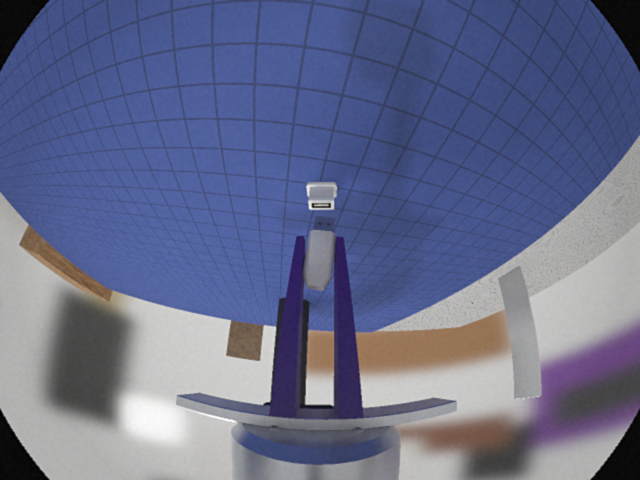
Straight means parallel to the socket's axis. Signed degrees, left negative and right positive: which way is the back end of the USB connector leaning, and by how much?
-5°

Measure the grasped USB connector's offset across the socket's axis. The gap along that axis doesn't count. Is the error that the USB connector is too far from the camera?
No

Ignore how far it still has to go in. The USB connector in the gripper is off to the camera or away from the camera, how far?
To the camera, 2 mm.

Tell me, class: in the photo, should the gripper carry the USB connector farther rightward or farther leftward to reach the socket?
It should carry it farther leftward.
